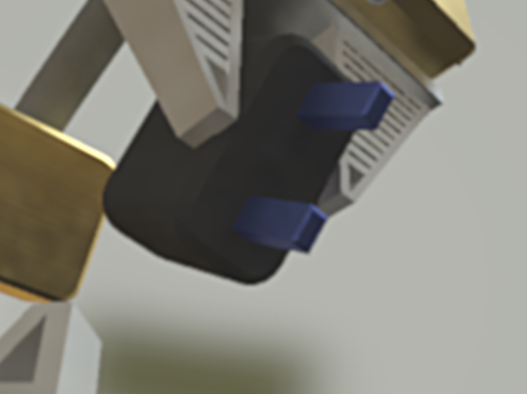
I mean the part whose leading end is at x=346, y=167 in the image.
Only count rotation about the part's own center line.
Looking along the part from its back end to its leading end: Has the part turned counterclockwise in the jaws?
Yes

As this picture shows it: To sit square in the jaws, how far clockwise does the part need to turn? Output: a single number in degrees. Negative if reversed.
-5

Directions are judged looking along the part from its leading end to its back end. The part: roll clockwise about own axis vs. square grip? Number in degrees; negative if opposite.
5
